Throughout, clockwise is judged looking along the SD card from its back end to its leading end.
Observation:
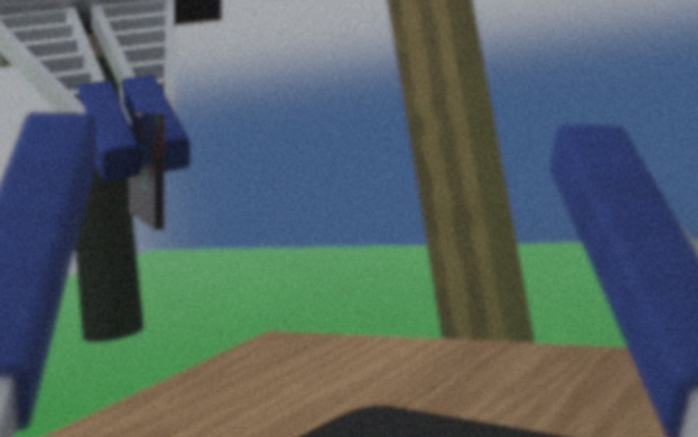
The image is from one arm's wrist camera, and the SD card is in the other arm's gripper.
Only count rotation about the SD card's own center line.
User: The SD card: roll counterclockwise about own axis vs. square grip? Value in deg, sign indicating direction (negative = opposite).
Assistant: +6

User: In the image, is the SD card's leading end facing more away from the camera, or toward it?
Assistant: toward
